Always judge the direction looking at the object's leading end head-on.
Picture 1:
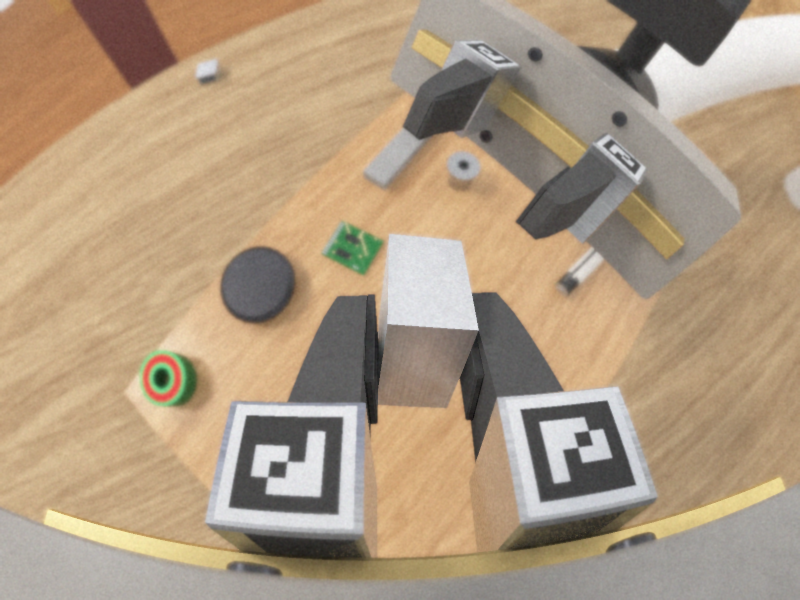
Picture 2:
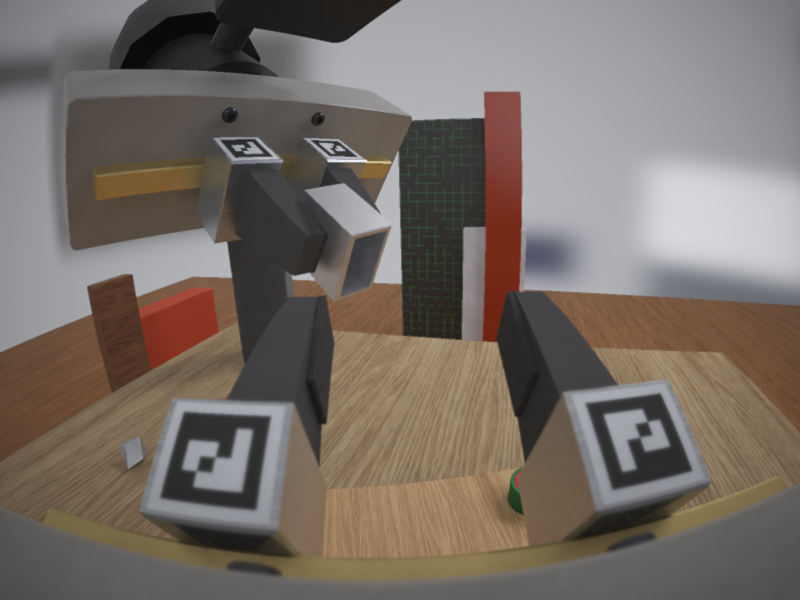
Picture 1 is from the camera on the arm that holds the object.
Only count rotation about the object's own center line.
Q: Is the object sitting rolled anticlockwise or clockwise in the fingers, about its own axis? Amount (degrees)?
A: 7° anticlockwise
